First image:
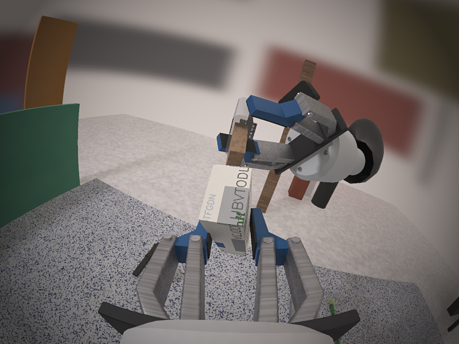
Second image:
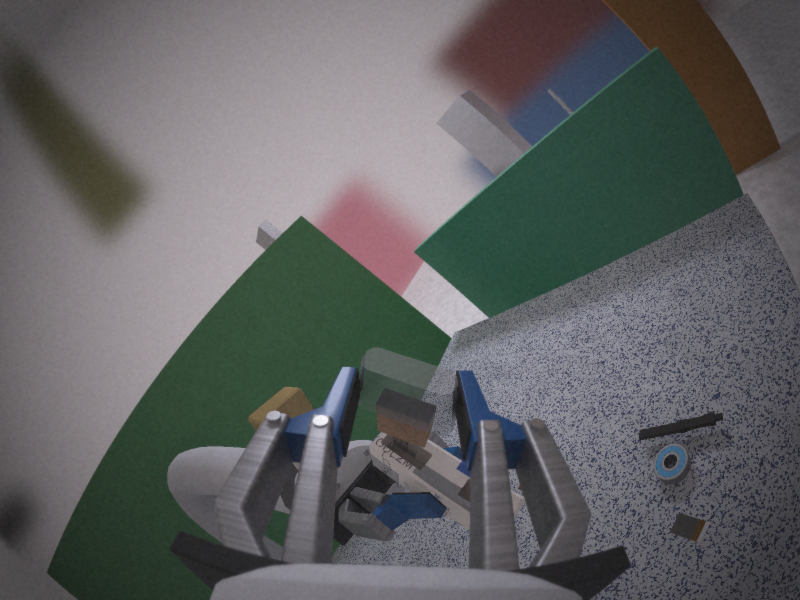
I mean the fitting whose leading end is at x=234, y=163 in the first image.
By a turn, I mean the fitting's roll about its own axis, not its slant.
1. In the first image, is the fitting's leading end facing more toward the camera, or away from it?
toward
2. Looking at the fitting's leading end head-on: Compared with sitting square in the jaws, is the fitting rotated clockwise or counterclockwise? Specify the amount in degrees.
counterclockwise, 20°
